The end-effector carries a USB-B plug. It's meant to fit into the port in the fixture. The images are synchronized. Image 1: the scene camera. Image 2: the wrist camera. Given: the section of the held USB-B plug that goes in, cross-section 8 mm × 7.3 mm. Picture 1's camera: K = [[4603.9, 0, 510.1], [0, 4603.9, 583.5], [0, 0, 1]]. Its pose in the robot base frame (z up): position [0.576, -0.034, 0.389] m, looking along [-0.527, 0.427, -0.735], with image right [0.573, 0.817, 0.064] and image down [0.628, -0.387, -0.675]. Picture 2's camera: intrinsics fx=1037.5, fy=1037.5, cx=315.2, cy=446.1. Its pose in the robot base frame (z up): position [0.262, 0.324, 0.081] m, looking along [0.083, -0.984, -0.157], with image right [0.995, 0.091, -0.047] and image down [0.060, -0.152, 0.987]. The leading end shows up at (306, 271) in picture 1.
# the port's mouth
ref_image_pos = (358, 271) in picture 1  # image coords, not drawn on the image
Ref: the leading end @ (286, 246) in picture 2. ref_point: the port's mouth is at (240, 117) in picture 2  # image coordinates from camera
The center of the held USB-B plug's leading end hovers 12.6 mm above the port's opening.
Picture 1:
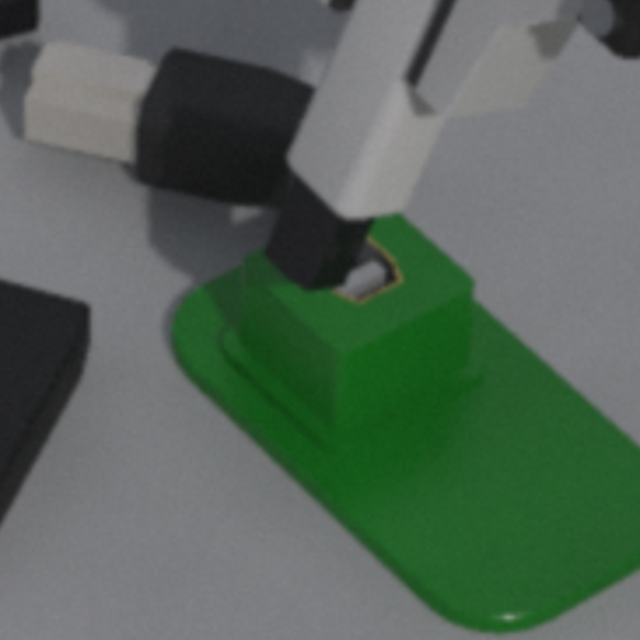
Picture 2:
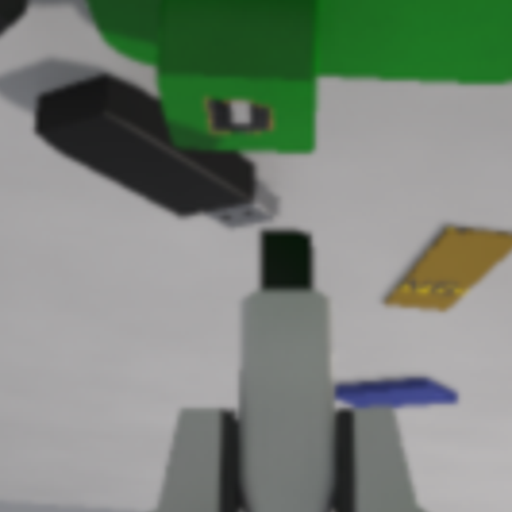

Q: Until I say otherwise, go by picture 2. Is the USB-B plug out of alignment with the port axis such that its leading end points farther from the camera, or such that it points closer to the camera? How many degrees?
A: Farther, 22°
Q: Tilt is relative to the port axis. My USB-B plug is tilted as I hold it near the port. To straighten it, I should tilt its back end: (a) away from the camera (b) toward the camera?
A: a
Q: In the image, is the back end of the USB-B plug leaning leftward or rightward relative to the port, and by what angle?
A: Rightward, 2°
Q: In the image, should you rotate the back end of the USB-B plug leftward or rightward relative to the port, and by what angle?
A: Leftward, 2°
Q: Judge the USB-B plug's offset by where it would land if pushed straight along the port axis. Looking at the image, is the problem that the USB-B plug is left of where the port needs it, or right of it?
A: It's right of it.
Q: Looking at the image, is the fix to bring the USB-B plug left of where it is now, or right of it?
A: The fix is to bring it left.
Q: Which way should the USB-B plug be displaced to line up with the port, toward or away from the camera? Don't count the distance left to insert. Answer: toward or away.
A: toward
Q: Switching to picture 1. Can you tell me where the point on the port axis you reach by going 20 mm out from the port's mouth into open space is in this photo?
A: (365, 144)
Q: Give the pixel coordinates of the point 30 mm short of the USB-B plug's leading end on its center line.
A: (403, 54)
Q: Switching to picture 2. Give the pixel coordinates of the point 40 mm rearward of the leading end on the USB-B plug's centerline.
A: (287, 496)
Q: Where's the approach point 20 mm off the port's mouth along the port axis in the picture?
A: (230, 263)
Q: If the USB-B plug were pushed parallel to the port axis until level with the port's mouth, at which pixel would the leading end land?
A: (290, 162)
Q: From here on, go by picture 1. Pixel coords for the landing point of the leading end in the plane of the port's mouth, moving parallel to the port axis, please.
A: (302, 350)
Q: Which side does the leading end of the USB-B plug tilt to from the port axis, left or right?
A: Left
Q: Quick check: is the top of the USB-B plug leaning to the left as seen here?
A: No.
